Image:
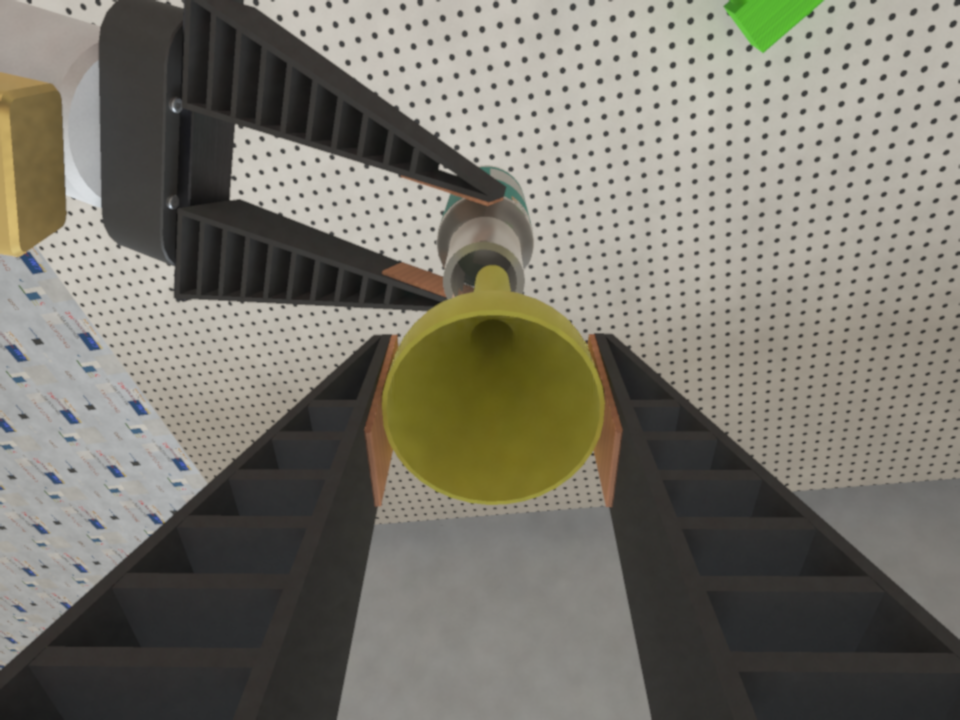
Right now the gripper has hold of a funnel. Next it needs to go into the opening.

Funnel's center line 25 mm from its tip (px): (492, 311)
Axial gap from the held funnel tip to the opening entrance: 2 mm
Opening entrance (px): (483, 282)
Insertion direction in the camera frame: [0.02, -0.43, 0.90]
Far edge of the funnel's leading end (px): (491, 296)

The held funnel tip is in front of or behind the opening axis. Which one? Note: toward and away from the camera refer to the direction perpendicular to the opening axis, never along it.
In front

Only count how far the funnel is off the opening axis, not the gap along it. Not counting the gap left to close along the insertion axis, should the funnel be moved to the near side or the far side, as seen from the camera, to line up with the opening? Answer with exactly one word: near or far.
far
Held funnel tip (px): (492, 281)
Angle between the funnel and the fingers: 7°
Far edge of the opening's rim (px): (483, 313)
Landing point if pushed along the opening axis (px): (492, 278)
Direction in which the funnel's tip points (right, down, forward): [0.02, -0.42, 0.91]

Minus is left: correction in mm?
-2 mm

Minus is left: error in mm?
2 mm

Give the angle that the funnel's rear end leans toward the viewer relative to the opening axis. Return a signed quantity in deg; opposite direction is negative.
1
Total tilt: 1°
